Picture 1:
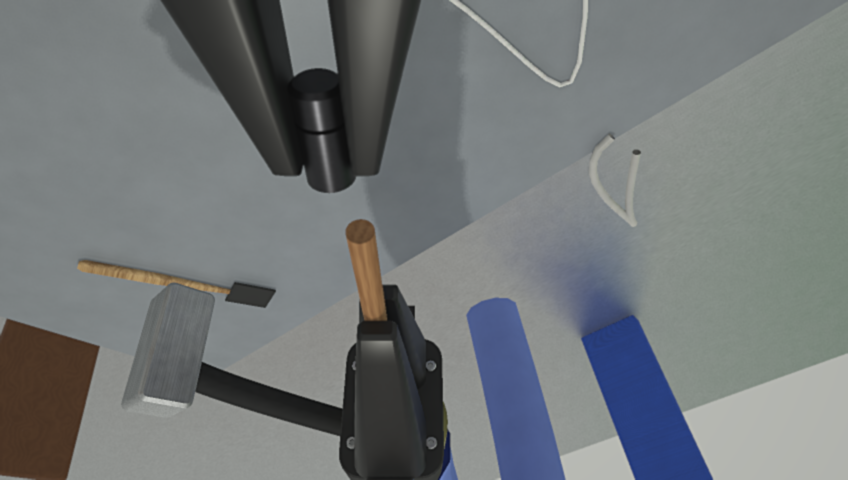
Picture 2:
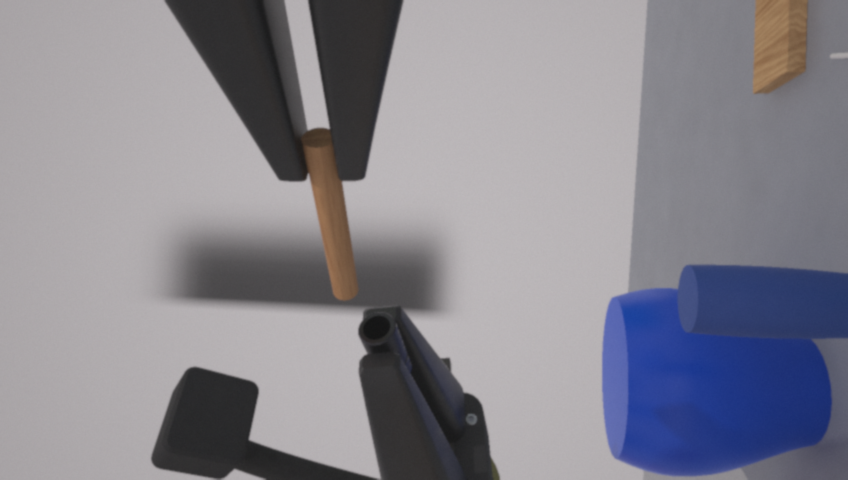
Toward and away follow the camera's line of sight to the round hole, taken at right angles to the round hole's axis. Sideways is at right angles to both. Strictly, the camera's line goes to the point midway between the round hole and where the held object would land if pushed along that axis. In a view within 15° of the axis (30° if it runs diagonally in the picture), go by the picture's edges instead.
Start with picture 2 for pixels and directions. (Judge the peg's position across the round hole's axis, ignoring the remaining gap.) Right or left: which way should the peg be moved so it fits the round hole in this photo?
right
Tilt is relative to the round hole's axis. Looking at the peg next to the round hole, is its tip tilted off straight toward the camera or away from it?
Its tip is tilted off away from the camera.
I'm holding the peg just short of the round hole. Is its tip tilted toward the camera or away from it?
Away from the camera.
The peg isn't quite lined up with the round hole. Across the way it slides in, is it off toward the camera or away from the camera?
away
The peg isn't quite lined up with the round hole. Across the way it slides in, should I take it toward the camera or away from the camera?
toward
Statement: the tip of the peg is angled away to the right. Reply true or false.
false
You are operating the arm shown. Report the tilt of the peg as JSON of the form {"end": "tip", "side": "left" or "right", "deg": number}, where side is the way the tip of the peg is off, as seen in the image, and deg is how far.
{"end": "tip", "side": "left", "deg": 9}
